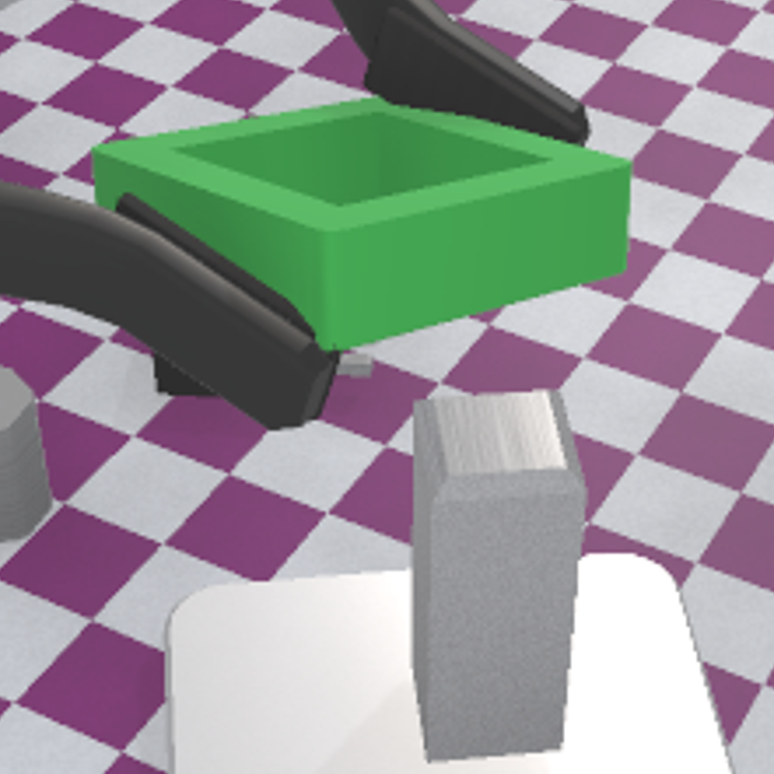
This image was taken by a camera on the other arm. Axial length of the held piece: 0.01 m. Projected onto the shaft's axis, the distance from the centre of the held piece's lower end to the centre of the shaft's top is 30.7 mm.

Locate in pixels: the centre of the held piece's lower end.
[362, 263]
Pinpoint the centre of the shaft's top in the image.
[499, 431]
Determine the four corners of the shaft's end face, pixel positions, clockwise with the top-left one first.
[433, 397], [547, 390], [566, 466], [448, 475]
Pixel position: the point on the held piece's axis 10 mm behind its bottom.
[361, 158]
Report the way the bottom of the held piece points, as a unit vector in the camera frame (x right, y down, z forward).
[-0.02, 0.90, 0.43]
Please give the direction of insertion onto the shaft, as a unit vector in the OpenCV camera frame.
[-0.04, 0.71, 0.70]
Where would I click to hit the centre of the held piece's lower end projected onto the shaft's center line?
[511, 196]
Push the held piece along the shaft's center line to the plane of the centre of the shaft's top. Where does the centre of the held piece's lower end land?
[365, 502]
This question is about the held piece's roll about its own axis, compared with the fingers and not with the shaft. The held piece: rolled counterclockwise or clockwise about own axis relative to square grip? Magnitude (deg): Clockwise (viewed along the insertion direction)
clockwise, 17°
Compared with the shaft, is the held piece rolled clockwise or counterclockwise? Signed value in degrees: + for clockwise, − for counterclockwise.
-34
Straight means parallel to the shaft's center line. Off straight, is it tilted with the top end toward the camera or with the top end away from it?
Top away
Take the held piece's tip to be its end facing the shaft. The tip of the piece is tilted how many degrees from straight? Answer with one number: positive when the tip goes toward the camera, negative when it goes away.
+19°
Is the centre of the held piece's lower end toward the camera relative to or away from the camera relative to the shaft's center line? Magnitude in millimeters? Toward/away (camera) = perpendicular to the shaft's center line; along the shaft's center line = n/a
toward, 11.7 mm
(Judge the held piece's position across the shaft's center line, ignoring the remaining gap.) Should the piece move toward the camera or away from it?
away
